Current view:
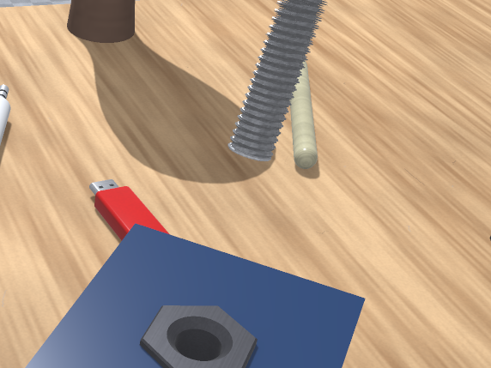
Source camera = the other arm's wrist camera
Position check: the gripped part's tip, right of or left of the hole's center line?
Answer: Right

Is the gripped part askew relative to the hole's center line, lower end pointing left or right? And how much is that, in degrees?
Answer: 7° left

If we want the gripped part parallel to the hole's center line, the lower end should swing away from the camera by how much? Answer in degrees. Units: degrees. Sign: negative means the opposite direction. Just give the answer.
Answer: 16

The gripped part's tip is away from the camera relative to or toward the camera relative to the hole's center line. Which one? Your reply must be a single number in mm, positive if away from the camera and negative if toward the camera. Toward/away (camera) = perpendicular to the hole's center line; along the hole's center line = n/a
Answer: 3.5

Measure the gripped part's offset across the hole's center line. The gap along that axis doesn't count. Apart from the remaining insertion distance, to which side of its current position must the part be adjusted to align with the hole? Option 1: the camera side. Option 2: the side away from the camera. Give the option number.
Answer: 1
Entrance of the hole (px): [199, 338]
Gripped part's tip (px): [249, 153]
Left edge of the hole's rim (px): [176, 332]
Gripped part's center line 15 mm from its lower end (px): [279, 68]
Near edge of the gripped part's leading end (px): [248, 158]
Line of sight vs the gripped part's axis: 78°
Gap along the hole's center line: 40.3 mm
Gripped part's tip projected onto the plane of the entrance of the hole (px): [209, 328]
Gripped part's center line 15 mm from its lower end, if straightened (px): [267, 72]
